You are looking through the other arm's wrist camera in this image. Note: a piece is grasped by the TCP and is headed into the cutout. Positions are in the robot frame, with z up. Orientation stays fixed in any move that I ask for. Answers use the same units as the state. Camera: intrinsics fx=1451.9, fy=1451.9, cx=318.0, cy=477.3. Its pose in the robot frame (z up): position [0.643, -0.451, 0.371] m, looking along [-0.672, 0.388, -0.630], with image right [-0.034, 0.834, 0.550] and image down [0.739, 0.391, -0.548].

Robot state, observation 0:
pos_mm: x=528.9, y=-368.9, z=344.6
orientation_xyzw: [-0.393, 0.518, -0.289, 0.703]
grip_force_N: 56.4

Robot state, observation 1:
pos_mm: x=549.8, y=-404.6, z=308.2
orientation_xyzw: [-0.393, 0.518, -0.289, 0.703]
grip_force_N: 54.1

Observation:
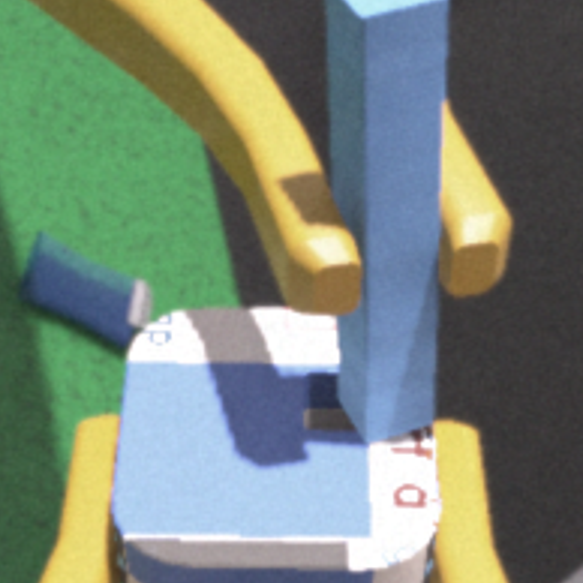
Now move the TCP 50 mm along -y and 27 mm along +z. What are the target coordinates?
x=549.8, y=-454.6, z=335.2
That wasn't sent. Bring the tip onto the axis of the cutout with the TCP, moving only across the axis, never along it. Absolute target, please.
x=548.3, y=-407.9, z=306.2
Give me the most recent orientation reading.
[-0.393, 0.518, -0.289, 0.703]
